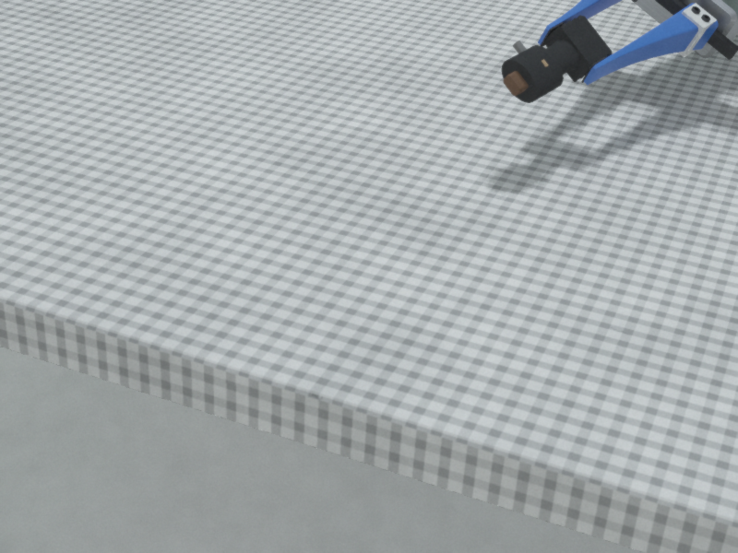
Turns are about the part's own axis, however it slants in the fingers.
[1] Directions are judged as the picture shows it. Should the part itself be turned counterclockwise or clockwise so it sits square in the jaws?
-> Counterclockwise
